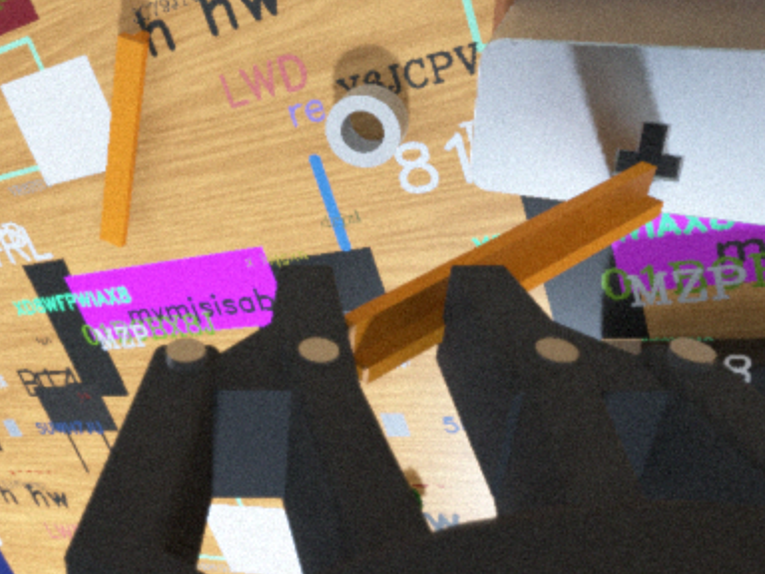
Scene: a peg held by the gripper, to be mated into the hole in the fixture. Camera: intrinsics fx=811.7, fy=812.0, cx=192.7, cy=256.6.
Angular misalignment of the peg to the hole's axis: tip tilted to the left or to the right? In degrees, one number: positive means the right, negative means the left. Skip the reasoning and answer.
+28
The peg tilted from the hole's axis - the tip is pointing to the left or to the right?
Right
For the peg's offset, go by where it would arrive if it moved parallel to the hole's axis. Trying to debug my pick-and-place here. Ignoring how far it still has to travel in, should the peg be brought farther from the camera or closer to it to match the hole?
Closer
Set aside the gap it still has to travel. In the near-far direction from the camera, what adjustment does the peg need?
Move it nearer the camera.
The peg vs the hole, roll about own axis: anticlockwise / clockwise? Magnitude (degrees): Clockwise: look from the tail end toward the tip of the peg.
Clockwise, 4 degrees
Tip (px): (644, 184)
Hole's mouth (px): (650, 151)
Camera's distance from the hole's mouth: 16.7 cm
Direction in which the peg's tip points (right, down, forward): [0.82, -0.35, 0.45]
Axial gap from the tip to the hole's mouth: 2.1 mm
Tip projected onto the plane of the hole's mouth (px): (645, 180)
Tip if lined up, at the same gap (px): (650, 155)
